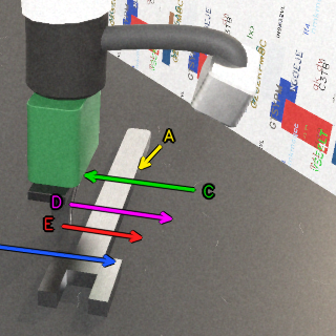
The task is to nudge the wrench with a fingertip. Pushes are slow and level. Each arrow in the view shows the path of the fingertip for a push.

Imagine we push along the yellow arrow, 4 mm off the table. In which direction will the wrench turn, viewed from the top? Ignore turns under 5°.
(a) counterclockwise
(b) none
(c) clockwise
b
